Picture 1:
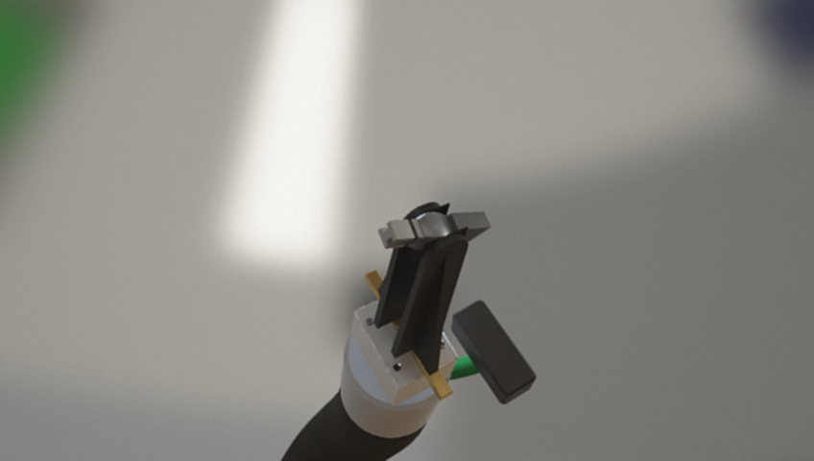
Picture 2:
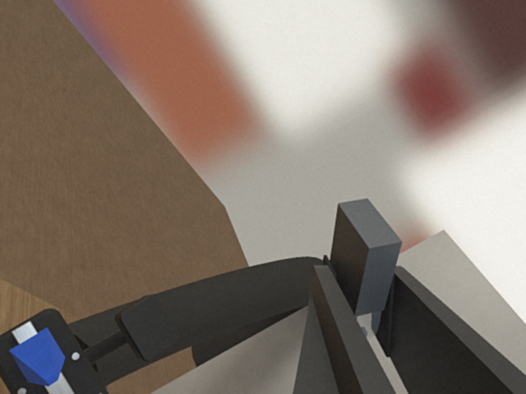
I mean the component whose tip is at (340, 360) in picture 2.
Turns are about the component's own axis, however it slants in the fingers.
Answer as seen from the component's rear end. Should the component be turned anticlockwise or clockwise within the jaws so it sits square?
clockwise

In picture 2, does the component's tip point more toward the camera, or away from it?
away

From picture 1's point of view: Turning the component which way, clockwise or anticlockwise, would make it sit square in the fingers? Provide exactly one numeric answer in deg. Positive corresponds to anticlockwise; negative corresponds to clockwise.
15
